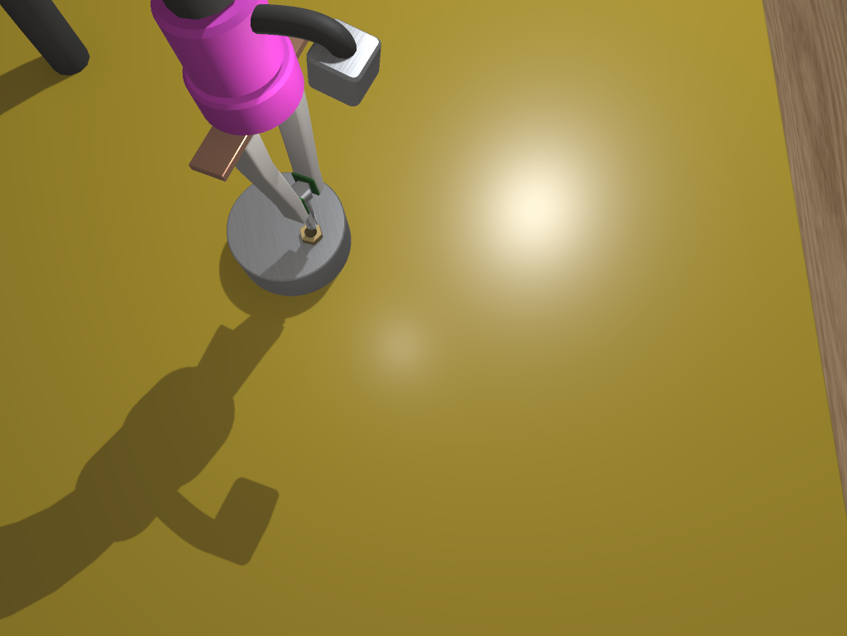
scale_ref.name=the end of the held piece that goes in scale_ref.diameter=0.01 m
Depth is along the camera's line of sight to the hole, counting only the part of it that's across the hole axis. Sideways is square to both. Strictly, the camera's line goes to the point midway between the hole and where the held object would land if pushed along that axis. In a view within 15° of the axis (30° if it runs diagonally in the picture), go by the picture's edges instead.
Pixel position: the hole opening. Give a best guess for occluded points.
(310,231)
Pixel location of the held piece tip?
(311,224)
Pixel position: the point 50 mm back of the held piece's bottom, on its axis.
(302,197)
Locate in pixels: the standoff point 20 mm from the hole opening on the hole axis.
(306,221)
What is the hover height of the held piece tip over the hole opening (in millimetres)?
12.4 mm
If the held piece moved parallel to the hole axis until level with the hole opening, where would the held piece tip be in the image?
(314,231)
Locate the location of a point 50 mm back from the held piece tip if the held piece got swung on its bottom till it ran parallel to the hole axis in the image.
(300,197)
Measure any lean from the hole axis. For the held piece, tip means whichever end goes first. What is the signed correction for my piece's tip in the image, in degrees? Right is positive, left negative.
2°
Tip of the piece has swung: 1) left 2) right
1
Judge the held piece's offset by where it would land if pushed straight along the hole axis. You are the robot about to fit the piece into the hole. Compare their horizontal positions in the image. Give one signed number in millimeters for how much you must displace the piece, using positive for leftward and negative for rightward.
+3.5 mm
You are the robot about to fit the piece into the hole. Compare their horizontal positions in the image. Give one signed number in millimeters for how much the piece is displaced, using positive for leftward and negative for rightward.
-3.5 mm
